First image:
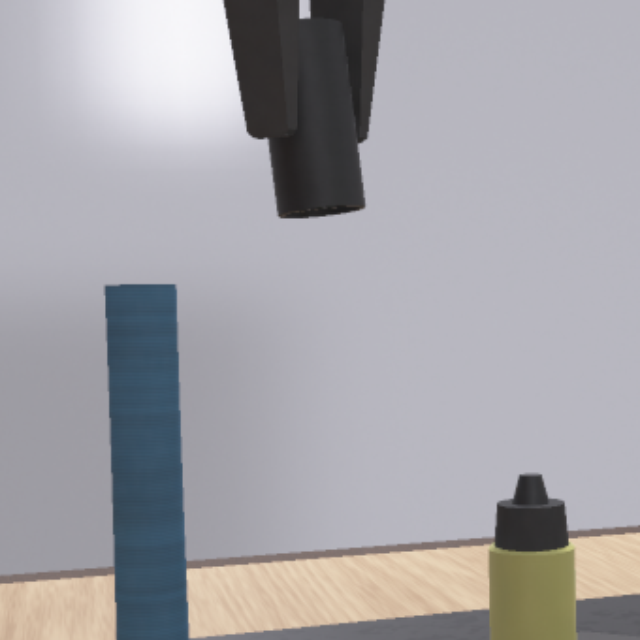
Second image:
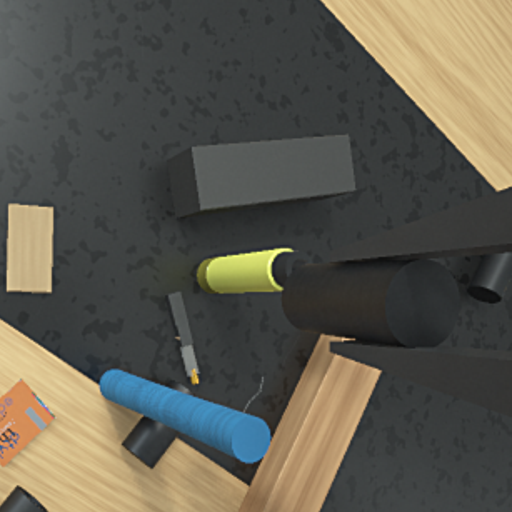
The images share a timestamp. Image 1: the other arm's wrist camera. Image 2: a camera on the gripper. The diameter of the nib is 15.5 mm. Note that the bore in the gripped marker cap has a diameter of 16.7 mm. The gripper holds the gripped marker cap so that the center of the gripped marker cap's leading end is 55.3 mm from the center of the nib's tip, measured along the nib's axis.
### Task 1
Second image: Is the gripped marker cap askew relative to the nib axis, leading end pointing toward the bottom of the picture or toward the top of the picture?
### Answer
Up
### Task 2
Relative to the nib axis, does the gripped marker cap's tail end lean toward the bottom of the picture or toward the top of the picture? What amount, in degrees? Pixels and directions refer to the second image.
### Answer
Down, 2°
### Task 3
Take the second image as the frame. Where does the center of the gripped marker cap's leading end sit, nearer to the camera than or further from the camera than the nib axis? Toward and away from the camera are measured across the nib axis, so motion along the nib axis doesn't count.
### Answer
Nearer
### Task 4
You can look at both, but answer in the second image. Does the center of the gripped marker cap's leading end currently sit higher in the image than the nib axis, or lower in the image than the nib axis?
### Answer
Lower
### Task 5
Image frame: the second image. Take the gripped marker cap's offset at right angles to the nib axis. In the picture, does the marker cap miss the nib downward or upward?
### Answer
It misses downward in the picture.
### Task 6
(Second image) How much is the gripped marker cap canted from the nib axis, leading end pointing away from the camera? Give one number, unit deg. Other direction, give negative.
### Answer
6
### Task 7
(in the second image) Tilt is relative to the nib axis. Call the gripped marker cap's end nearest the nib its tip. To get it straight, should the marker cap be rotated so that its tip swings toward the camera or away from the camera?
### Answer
Toward the camera
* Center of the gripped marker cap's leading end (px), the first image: x=322, y=212
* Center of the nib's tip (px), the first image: x=530, y=475
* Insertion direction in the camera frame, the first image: [0.02, 1.00, 0.06]
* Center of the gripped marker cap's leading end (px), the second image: x=311, y=297
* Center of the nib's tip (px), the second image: x=309, y=267
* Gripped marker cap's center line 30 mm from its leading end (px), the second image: x=390, y=302
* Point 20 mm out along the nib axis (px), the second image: x=346, y=264
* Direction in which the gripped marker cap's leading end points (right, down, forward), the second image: [-0.26, -0.04, 0.97]
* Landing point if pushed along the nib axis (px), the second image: x=209, y=298
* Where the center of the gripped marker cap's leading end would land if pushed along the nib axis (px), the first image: x=328, y=468
